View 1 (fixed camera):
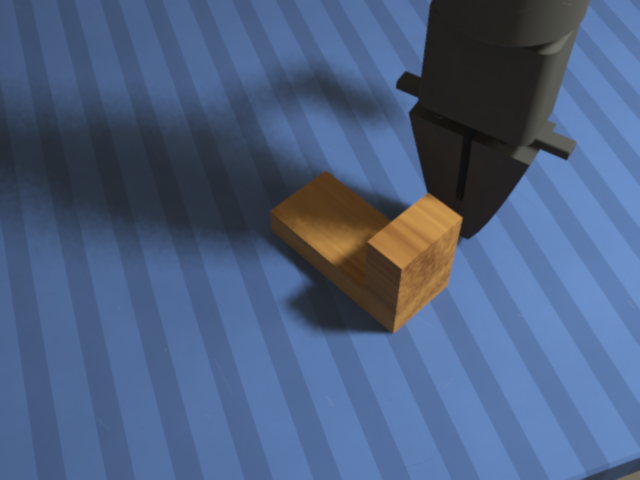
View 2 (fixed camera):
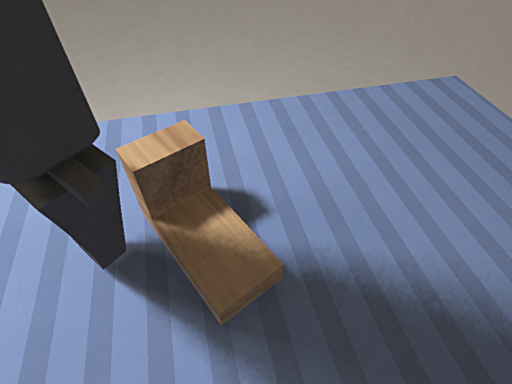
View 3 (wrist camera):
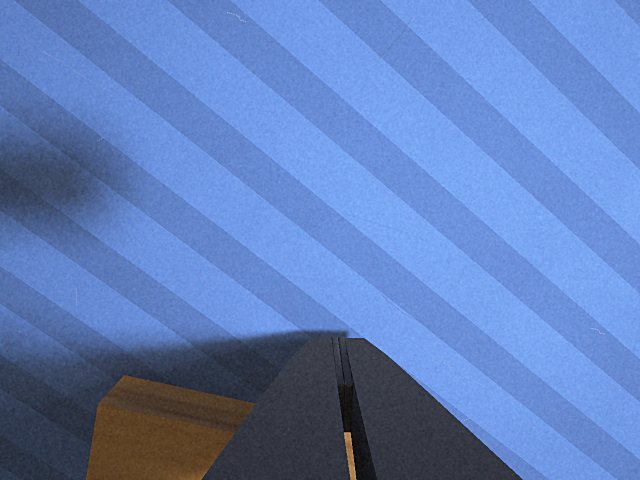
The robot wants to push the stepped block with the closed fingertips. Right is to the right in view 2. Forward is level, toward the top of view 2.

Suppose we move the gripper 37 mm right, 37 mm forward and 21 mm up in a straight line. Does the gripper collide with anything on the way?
Yes
